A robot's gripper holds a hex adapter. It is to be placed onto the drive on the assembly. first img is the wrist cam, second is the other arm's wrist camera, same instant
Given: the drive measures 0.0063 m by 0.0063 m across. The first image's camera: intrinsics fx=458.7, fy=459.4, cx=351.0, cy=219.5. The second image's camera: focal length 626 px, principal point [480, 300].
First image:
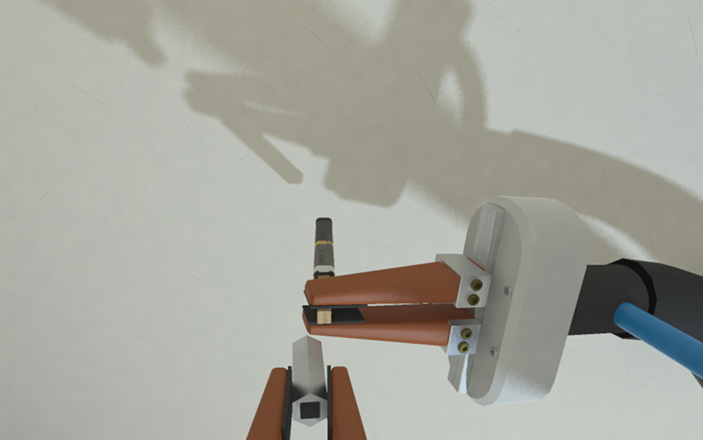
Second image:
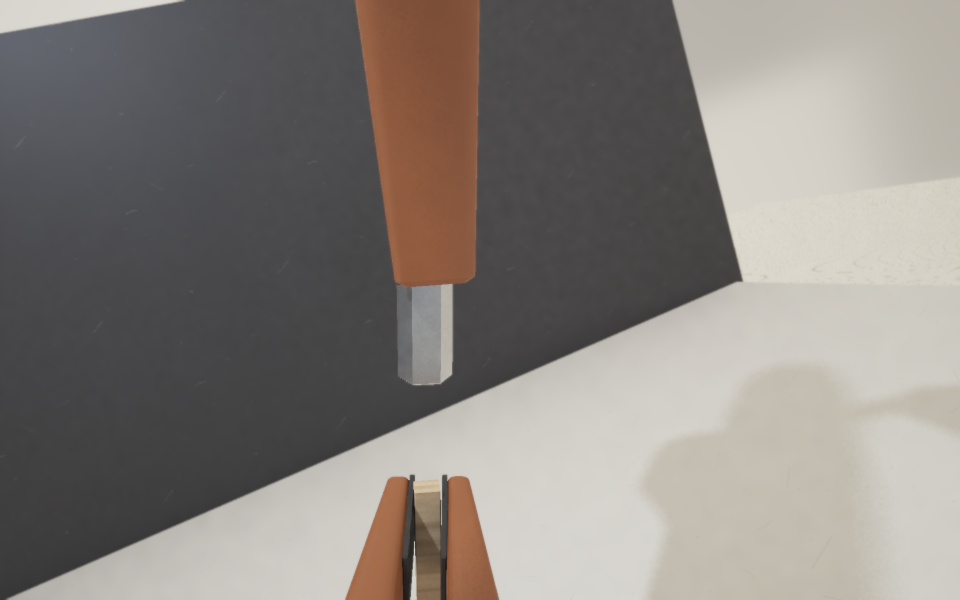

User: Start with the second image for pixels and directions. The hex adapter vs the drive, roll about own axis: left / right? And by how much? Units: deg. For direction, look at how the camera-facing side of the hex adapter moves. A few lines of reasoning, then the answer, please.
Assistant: Across its leading end, its midline runs from [399, 377] to [450, 375]
Matched to the drive, that would run from [399, 377] to [450, 375]
So it's rolled about 0°
Answer: 0°

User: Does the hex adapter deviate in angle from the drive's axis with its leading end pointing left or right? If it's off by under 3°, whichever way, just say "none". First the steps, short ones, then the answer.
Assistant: Leading end at [425, 376]
20 mm back along its center line: [424, 298]
If it were straight, that would be at [423, 297]
The difference has a component of 1.2 px right
At about 4.13 px/mm, that's 1.2 / 4.13 = 0.3 mm
Its back end leans asin(0.3 / 20) = 1° that way, so its leading end points left
Answer: none

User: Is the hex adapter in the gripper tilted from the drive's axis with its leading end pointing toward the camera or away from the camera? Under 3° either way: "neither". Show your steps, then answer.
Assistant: If it were straight, the hex adapter would be seen about 73° from end-on
It's seen about 69° from end-on
Its back end leans 73 - 69 = 4° toward the camera, so its leading end points away from the camera
Answer: Away

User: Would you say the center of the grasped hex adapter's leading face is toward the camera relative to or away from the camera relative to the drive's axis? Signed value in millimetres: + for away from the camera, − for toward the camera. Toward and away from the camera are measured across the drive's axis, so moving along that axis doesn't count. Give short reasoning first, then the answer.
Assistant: The second image: leading end at [425, 376], drive at [426, 486]
The first image: leading end at [306, 349], drive at [324, 317]
Let g be the gap along the axis, d the offset away from the second image's camera, and s the offset to the right in the second image
s ≈ 0.2 mm
In the second image it looks 26.4 mm out along the axis: 0.89 g + 0.45 d = 26.4
In the first image it looks -7.1 mm across the axis (right is positive): -1.0 d + 0.06 s = -7.1
Solving: g = 26.1 mm, d = 7.1 mm
Answer: +7.1

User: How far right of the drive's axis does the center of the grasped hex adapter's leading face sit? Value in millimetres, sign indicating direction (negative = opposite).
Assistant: +0.2
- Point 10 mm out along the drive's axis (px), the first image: [324, 329]
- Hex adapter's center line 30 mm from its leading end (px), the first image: [309, 398]
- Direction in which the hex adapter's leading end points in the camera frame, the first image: [-0.12, -0.30, 0.95]
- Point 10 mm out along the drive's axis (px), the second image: [426, 448]
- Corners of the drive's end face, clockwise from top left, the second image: [413, 481], [438, 479], [440, 491], [414, 493]
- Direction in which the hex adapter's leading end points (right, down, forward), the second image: [-0.02, 0.97, 0.24]
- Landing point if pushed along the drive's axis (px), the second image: [427, 473]
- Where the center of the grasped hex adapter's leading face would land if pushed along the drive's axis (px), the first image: [308, 316]
